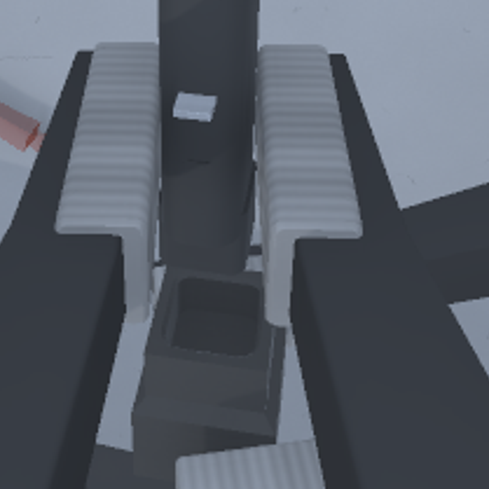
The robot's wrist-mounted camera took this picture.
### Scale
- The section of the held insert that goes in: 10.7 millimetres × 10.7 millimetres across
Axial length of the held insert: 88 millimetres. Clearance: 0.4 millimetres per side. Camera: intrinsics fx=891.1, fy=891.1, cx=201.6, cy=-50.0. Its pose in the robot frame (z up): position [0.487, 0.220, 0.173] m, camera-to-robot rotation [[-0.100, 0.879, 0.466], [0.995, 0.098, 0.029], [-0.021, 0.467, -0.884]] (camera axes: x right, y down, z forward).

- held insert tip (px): (208, 240)
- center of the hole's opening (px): (214, 312)
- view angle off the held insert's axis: 44.9°
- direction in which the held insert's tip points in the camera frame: [-0.01, 0.89, 0.46]
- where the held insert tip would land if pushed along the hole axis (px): (207, 303)

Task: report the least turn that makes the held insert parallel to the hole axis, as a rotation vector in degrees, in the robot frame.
[0, 0, 0]

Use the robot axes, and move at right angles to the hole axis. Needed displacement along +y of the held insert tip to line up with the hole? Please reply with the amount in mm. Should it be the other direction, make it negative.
+0.9

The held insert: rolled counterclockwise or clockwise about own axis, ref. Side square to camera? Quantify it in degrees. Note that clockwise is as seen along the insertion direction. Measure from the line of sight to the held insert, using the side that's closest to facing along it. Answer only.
clockwise, 9.8°

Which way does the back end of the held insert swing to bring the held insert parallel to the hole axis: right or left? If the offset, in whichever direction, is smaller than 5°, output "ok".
ok

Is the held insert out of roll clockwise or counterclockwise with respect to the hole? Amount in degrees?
clockwise, 1.2°

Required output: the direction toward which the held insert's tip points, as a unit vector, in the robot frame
[1.00, 0.09, 0.01]

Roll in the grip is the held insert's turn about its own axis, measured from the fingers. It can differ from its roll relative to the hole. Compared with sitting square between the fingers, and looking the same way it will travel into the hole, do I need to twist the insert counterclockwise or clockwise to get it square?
counterclockwise

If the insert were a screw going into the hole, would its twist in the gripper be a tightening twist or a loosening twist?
It would be a tightening twist of 9.8 degrees.

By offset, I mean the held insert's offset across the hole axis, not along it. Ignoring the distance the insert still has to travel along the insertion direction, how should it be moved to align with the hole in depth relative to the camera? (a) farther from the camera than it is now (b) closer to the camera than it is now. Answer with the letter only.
b

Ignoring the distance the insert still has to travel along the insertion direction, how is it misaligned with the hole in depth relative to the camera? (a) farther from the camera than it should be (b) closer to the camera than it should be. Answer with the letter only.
a

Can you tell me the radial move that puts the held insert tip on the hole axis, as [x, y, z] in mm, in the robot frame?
[-0.1, 0.9, 1.4]
